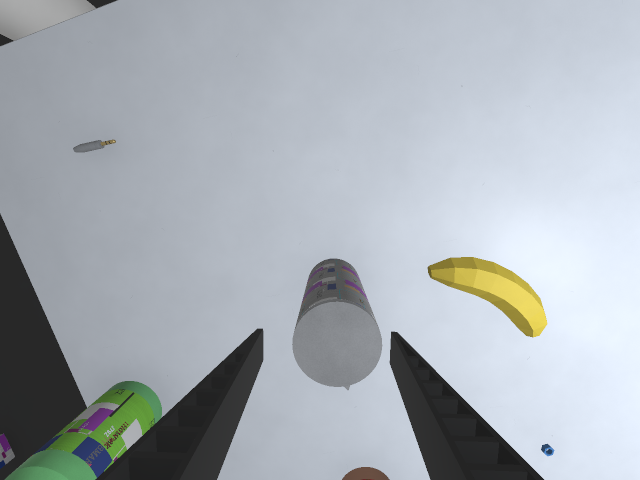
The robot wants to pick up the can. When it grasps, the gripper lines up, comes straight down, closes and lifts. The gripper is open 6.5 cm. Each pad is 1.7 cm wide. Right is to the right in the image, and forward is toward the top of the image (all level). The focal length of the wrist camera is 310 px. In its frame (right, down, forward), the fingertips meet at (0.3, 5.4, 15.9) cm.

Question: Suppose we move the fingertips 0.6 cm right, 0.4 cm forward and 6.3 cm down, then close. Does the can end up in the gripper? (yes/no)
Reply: yes
